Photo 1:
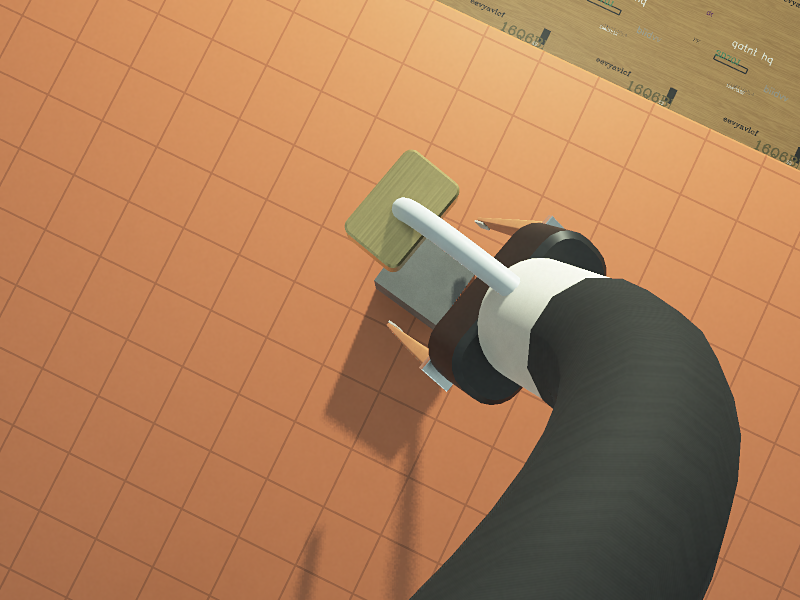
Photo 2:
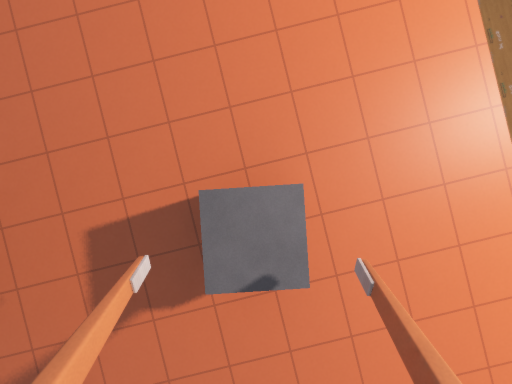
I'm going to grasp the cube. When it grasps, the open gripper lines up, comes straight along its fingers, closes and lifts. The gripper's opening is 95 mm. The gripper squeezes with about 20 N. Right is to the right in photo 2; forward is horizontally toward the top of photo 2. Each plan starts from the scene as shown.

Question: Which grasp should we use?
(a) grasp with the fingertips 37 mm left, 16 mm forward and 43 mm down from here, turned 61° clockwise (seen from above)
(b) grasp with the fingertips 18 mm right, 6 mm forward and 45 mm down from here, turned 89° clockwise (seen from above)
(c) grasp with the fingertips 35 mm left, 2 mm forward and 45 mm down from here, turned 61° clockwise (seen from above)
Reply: (b)

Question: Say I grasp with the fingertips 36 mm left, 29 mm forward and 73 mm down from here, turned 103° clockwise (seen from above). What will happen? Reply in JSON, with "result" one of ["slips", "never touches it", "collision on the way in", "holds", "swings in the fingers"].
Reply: {"result": "never touches it"}

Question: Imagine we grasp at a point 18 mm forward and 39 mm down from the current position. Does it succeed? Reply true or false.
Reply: true

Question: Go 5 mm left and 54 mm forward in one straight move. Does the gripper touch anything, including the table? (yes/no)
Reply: no

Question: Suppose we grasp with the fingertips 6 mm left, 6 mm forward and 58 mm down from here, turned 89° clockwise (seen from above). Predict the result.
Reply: It's held firmly, and lifts cleanly.

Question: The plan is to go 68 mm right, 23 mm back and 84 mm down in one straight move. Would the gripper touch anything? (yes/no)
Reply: yes

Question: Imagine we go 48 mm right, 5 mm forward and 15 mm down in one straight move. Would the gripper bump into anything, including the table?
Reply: No

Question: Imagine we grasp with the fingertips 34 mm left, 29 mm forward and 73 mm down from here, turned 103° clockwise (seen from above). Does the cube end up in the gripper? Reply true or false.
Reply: false
